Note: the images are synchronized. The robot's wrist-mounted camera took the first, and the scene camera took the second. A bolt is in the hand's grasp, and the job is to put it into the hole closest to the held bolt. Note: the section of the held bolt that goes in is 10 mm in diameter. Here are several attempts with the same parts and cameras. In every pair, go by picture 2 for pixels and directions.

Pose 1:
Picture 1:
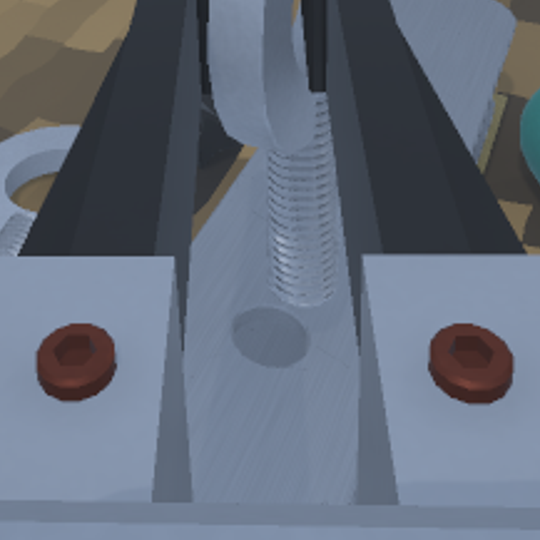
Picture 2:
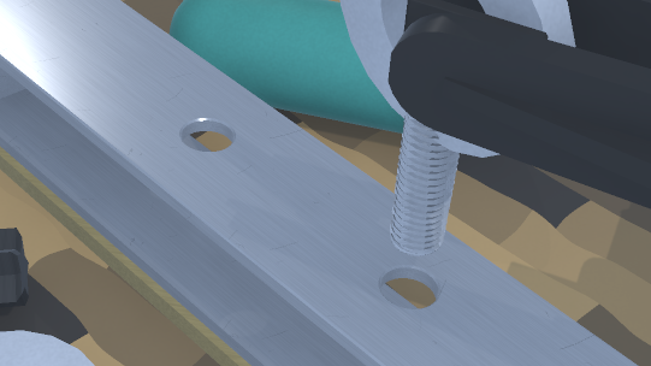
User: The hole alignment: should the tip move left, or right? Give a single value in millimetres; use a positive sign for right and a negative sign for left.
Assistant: 1

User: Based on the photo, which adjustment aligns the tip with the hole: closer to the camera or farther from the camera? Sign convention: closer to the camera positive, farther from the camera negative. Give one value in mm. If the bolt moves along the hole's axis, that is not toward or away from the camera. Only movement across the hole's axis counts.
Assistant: 4

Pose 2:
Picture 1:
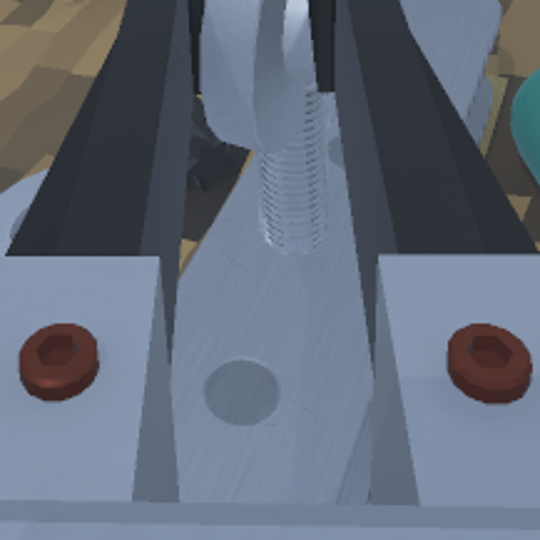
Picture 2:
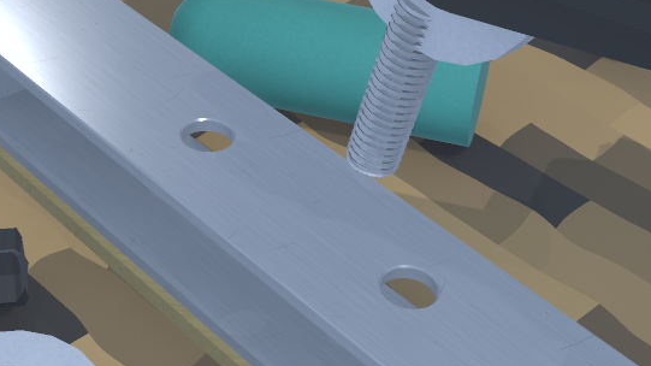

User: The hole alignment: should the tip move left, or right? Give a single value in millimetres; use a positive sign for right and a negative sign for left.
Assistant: 11

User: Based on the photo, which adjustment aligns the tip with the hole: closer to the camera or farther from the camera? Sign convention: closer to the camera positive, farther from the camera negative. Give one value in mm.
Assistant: 11

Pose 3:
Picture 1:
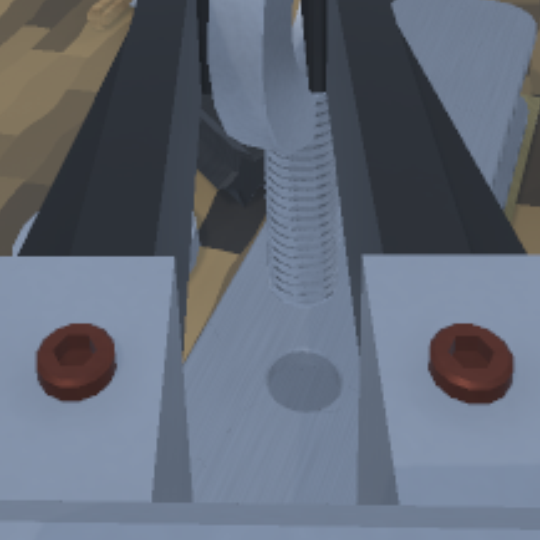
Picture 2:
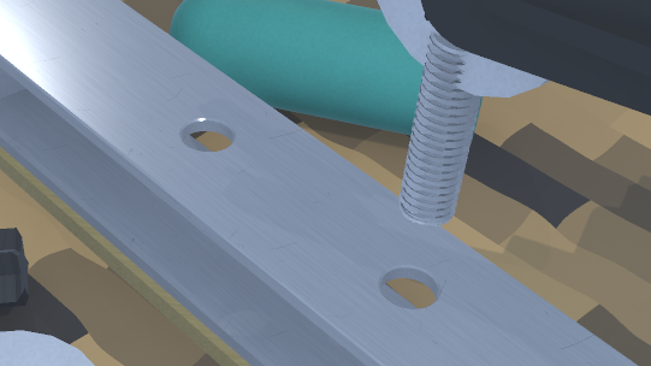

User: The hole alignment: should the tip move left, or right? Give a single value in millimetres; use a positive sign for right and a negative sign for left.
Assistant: 0

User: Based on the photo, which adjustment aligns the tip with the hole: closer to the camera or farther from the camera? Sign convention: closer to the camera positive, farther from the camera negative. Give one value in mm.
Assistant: 0
